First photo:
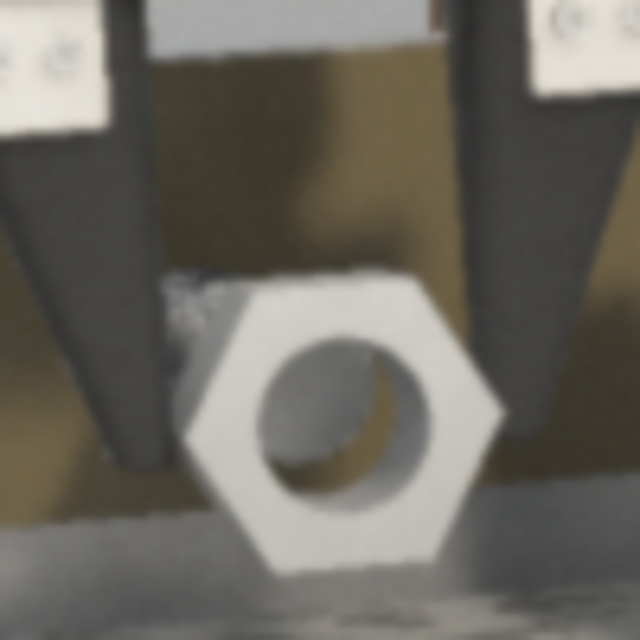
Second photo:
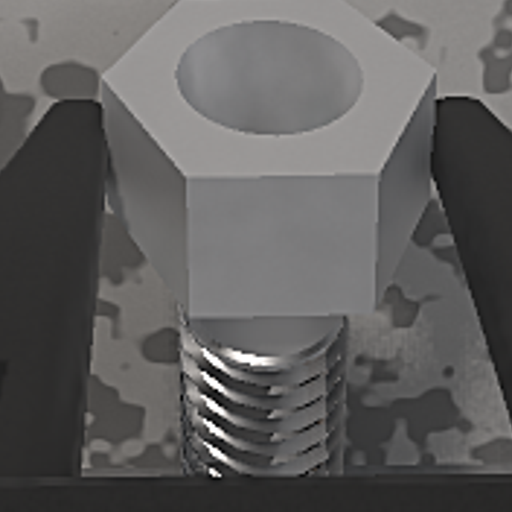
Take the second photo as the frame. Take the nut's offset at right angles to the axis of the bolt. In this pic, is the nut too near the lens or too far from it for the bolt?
Too far
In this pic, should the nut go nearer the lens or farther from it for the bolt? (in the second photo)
Nearer
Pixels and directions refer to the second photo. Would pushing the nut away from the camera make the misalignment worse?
Yes
